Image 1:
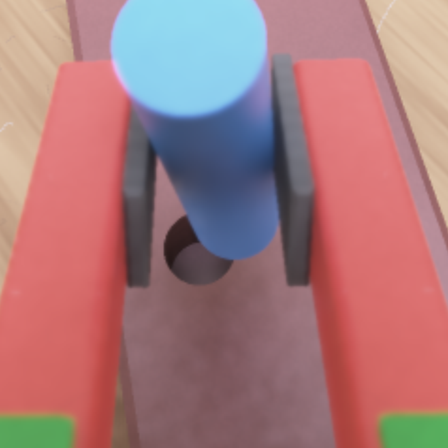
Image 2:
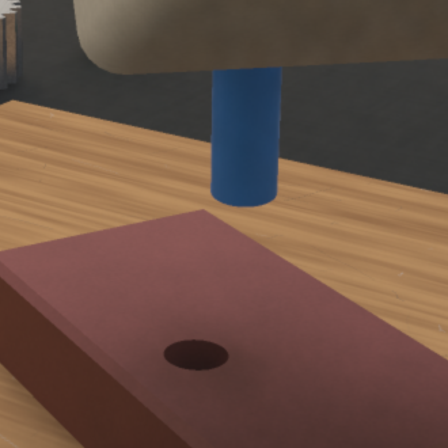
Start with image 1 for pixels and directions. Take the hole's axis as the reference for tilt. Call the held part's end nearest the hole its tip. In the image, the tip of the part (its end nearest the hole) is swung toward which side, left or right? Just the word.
right
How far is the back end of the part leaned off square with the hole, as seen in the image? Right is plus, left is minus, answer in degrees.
-3°
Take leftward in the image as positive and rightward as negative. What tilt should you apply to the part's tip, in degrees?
3°
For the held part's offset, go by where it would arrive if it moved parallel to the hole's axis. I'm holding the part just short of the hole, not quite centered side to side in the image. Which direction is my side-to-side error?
Rightward.
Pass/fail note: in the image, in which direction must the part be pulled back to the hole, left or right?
Left
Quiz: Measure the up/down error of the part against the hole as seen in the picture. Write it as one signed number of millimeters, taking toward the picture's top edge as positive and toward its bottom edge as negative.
-4.5 mm
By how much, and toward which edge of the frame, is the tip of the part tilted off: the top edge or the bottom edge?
5° toward the top edge
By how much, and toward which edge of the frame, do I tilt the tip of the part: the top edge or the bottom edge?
5° toward the bottom edge
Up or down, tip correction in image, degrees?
Down 5°
